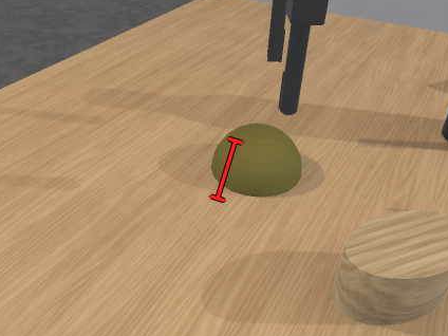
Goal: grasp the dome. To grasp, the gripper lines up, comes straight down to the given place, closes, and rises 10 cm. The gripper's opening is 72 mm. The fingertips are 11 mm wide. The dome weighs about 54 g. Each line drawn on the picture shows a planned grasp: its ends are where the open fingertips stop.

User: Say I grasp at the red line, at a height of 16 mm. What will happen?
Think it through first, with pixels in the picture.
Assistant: Open fingertips: (217, 198) and (235, 140)
Way in: a finger hits the dome at (242, 126).
Answer: A finger hits the dome on the way in.
